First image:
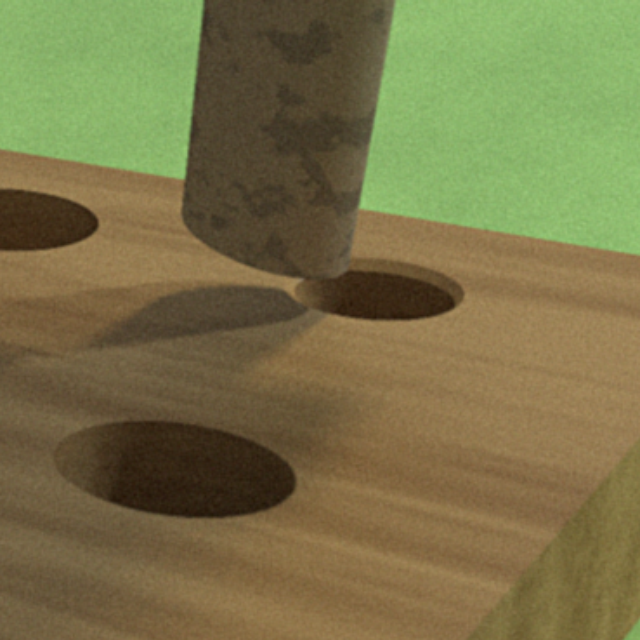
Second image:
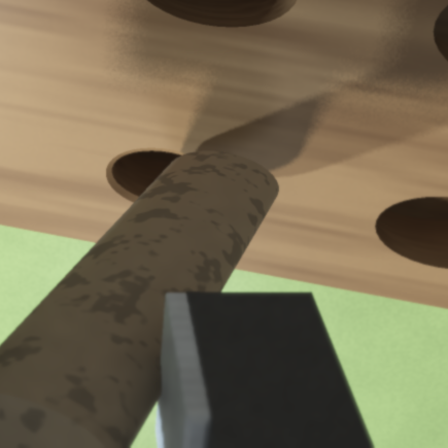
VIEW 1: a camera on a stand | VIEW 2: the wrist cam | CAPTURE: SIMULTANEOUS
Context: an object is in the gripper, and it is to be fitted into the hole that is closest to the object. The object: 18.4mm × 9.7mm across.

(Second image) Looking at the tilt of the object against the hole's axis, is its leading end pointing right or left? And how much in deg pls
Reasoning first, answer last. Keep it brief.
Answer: Leading end at (222, 180)
50 mm back along its center line: (111, 327)
If it were straight, that would be at (247, 386)
The difference has a component of 132.3 px left
At about 8.73 px/mm, that's 132.3 / 8.73 = 15.2 mm
Its rear end leans asin(15.2 / 50) = 18° that way, so its leading end points right
=> Right, 18°
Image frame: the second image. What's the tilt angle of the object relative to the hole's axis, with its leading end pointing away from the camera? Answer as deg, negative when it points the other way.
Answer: 8
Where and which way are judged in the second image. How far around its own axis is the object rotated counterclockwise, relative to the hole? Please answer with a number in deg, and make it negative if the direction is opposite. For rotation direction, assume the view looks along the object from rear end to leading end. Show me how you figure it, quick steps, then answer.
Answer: Across its leading end, its midline runs from (169, 170) to (277, 190)
Matched to the hole, that would run from (170, 162) to (276, 198)
So it's rolled about 9° counterclockwise
=> 9
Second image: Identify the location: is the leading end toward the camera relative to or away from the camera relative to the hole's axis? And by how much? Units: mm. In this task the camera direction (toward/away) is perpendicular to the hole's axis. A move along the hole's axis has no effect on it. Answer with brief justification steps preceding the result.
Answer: The second image: leading end at (222, 180), hole at (164, 180)
The first image: leading end at (264, 238), hole at (372, 288)
Let g be the gap along the axis, d the offset away from the second image's camera, and s the offset to the right in the second image
s ≈ 9.6 mm
In the second image it looks 0.0 mm out along the axis: 0.47 g + 0.88 d - 0.06 s = 0.0
In the first image it looks 6.6 mm out along the axis: 0.88 g + 0.45 d + 0.16 s = 6.6
Solving: g = 7.5 mm, d = -3.3 mm
=> Toward, 3.3 mm
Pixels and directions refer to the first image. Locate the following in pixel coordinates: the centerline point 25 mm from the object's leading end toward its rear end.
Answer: (293, 33)
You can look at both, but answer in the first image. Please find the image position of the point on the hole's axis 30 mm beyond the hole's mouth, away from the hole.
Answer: (335, 14)
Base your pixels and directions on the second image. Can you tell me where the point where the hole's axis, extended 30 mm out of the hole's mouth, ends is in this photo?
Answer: (165, 278)
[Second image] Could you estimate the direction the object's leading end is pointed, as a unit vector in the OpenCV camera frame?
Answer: [0.41, -0.36, 0.84]
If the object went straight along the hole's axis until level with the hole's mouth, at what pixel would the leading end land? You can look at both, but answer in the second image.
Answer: (220, 159)
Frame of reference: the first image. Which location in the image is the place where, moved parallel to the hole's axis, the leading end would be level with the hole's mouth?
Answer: (275, 302)
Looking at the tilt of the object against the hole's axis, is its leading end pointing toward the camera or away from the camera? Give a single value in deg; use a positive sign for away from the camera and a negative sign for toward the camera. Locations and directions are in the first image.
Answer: 14
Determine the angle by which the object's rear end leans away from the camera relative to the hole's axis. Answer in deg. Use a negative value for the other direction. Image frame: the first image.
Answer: -14
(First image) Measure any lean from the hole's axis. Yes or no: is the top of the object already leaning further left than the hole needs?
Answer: no
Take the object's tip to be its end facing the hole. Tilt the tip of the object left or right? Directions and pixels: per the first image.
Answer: Right
